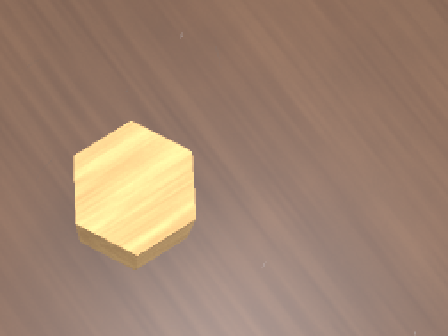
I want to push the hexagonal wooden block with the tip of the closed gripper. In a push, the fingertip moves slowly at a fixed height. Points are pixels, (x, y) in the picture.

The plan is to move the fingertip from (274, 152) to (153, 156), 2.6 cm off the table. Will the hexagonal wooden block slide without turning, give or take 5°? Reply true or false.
false
